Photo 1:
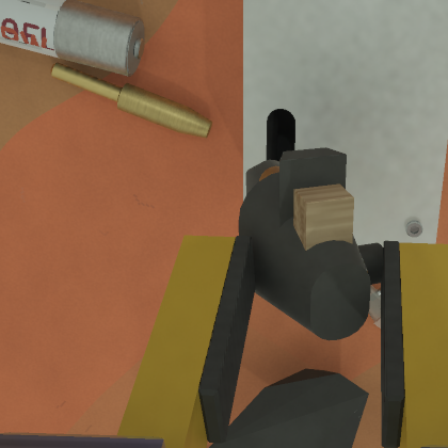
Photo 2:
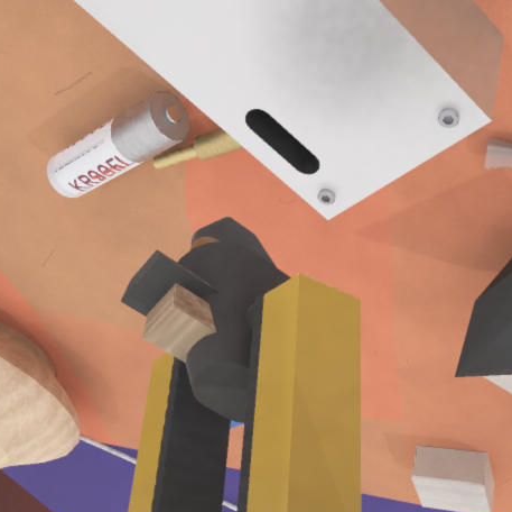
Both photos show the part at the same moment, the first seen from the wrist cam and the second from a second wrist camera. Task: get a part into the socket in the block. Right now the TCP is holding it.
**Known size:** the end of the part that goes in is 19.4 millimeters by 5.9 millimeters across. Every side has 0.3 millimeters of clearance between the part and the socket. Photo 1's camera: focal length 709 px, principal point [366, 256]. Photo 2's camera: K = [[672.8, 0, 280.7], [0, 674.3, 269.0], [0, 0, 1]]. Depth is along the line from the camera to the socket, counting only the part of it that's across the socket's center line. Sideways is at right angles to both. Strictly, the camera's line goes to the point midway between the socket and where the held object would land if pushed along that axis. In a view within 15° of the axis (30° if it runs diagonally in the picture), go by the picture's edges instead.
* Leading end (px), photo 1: [252, 187]
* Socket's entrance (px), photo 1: [280, 152]
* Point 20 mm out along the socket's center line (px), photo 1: [269, 179]
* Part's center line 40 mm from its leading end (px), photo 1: [328, 286]
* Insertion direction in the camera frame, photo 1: [0.00, -0.40, 0.92]
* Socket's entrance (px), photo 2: [283, 142]
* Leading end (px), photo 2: [239, 230]
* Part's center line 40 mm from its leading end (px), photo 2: [236, 370]
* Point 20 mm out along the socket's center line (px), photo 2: [254, 205]
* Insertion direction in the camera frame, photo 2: [0.28, -0.73, 0.62]
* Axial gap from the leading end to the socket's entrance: 25.2 mm
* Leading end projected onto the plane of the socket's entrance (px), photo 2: [276, 149]
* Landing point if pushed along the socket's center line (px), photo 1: [268, 153]

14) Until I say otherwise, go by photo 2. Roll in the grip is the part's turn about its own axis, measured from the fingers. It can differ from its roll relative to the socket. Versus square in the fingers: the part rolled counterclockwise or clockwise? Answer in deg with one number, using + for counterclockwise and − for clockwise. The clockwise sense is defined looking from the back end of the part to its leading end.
-1

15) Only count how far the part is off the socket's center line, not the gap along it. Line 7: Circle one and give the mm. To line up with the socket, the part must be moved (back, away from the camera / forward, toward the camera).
Forward, toward the camera, 2.5 mm

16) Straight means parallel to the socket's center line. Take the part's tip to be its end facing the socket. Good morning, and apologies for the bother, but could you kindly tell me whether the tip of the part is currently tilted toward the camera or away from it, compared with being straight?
Away

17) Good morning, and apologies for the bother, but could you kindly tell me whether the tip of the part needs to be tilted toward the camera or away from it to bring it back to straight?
Toward

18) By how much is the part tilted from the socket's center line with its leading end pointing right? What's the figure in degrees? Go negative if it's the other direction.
-12

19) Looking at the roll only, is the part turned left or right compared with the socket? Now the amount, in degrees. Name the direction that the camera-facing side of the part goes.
Left, 2°

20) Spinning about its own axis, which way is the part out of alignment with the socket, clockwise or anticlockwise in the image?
It's out anticlockwise.

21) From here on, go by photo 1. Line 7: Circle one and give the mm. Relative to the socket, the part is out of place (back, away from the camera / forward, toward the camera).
Back, away from the camera, 1.3 mm

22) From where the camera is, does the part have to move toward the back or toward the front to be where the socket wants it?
front
